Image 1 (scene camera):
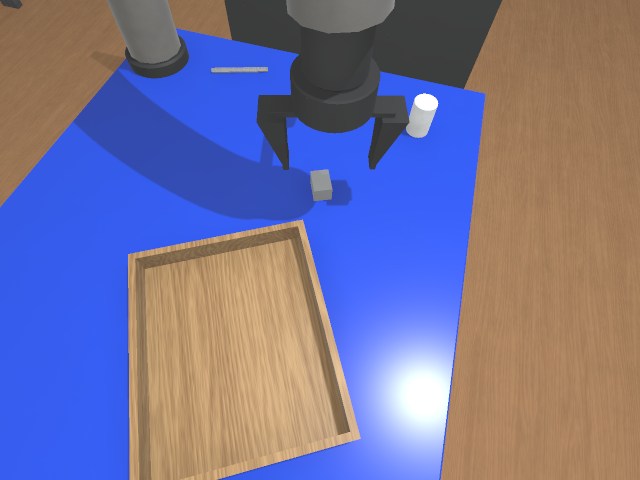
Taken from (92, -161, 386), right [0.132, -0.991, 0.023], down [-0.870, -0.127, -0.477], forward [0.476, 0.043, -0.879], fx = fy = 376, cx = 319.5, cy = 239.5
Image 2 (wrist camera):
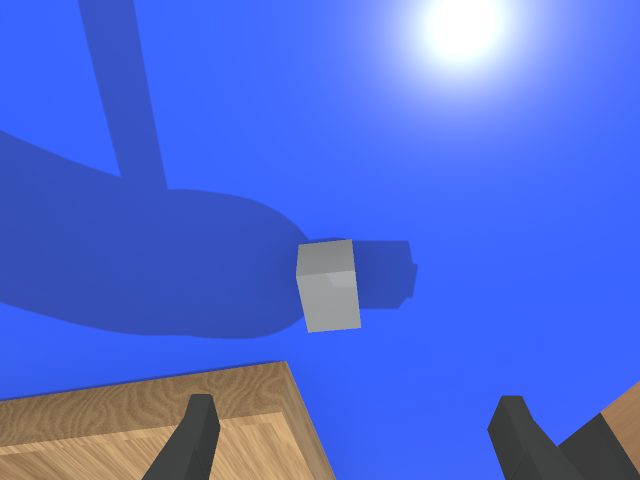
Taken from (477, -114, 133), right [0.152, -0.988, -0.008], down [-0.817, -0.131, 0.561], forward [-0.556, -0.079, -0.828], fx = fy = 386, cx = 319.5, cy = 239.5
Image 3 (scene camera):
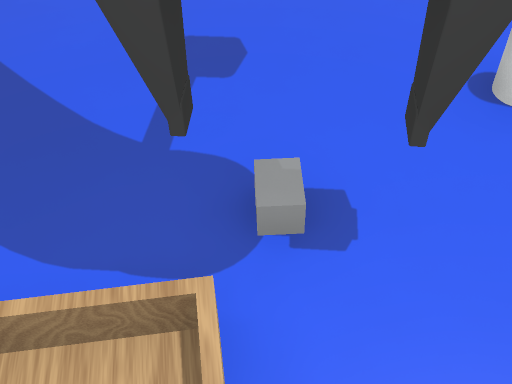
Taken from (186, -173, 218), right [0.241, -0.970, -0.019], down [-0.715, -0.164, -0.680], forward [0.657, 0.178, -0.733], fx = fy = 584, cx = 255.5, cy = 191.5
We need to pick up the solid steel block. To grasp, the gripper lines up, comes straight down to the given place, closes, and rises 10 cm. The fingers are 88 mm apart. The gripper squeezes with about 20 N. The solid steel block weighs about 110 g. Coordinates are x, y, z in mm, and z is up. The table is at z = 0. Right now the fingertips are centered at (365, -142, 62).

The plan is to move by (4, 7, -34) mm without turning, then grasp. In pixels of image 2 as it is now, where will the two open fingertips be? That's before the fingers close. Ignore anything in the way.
(217, 321) and (446, 322)

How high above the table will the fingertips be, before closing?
28 mm

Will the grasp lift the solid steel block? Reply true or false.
false
